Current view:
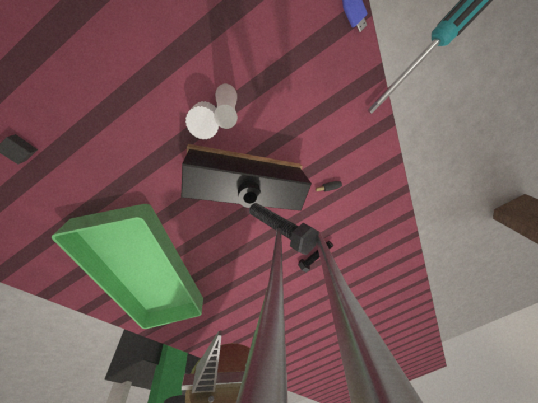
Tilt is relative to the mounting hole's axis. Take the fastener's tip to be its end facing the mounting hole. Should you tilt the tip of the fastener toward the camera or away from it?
toward
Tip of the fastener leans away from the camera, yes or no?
Yes
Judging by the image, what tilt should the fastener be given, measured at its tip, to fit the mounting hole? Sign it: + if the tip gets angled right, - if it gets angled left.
30.3°
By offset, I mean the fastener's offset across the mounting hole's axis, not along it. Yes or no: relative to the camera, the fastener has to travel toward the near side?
Yes
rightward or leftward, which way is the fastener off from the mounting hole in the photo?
rightward
